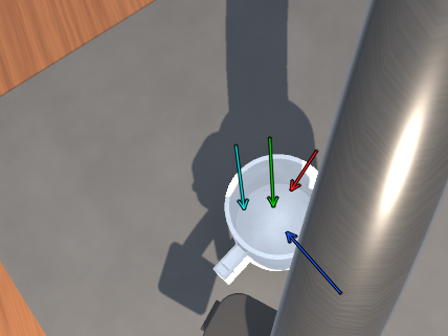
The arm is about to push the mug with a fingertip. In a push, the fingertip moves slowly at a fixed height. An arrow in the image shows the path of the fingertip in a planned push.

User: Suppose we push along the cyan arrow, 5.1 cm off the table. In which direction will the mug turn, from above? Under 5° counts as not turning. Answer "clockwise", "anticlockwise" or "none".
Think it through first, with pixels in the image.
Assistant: The push goes from (236, 145) to (244, 208).
In the image, it goes mostly down.
The center of mass is at (273, 223).
The push's line passes left of the center of mass.
Pushing down, left of the center of mass, turns it counterclockwise.
Answer: anticlockwise
